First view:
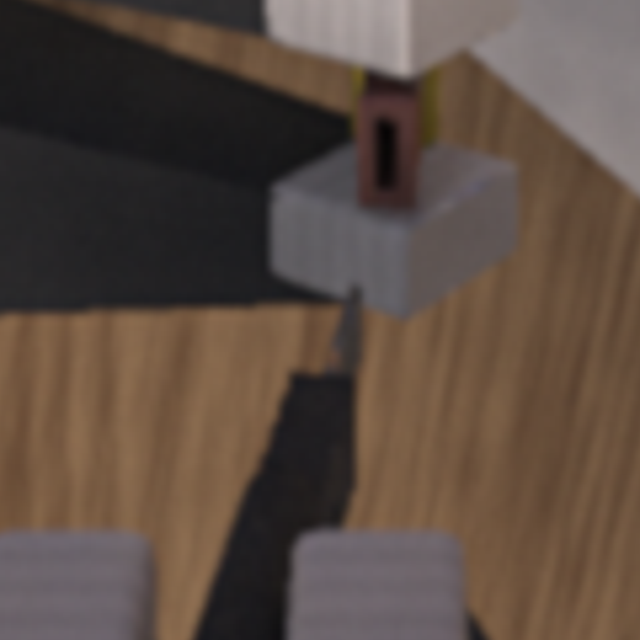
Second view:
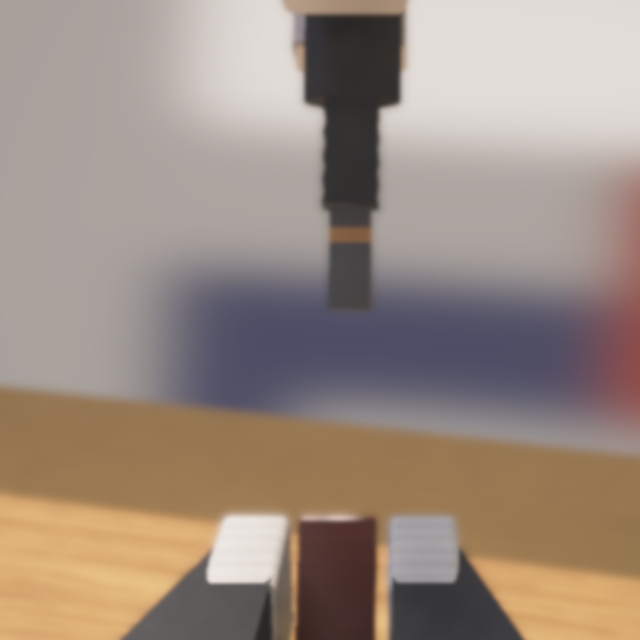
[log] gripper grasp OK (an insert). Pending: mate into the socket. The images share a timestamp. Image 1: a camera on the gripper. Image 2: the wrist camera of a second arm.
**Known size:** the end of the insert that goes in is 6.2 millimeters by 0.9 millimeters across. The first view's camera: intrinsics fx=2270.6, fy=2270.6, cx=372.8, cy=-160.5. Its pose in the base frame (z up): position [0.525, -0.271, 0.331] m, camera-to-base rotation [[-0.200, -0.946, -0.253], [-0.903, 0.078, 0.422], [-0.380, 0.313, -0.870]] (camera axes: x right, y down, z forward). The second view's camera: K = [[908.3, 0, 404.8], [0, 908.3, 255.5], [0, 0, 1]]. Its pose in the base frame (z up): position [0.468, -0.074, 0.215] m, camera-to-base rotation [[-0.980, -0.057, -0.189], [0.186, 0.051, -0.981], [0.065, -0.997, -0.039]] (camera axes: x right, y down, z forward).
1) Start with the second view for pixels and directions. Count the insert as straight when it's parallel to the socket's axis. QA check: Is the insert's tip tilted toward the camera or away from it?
The tip is tilted 4° away from the camera.

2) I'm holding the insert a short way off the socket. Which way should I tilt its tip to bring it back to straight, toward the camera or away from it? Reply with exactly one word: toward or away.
toward

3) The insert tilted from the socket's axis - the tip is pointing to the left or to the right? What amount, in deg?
0°

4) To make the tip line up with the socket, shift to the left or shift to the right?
Left

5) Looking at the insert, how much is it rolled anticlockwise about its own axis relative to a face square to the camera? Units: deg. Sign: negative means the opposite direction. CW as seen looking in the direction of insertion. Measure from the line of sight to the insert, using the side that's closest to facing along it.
-4

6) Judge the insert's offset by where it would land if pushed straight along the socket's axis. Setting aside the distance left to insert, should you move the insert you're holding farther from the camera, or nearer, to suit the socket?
Farther

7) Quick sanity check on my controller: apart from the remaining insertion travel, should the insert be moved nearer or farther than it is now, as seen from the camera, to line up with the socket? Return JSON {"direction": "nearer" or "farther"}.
{"direction": "farther"}
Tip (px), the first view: [355, 322]
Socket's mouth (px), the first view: [386, 155]
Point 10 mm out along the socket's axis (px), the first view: [379, 206]
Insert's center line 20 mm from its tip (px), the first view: [310, 471]
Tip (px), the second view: [349, 311]
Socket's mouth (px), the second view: [338, 516]
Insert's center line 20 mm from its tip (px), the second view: [351, 173]
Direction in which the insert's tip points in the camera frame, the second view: [0.00, 0.98, -0.21]
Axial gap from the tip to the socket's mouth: 27.3 mm
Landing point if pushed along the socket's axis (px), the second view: [345, 516]
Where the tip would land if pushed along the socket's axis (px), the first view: [377, 166]
